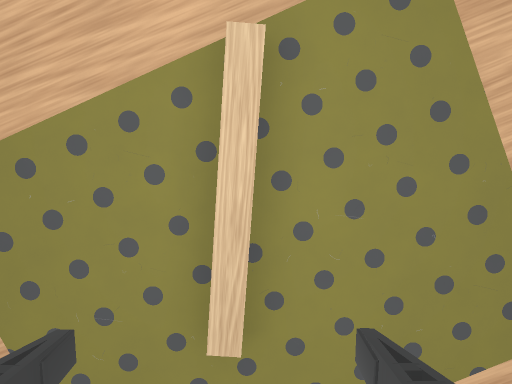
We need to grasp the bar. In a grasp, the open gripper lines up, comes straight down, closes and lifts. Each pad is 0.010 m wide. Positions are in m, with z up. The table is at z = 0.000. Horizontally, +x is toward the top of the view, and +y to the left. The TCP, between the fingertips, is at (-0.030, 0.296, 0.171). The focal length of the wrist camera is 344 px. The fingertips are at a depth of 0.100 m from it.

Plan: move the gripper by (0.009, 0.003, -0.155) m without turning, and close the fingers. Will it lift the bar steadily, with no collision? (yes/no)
yes

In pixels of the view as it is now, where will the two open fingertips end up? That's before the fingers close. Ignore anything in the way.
(178, 212) and (288, 213)

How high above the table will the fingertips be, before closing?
0.015 m
